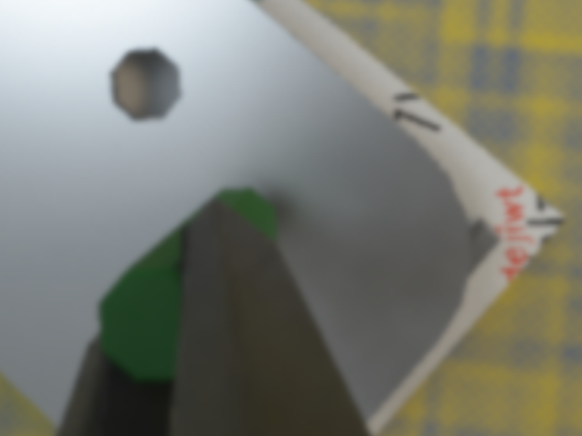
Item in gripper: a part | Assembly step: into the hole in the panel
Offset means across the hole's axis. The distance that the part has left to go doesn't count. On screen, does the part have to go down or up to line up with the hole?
Up
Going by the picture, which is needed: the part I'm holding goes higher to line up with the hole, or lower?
higher
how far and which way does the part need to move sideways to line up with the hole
15 mm left
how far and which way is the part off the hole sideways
15 mm right
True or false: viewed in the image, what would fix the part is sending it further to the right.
False
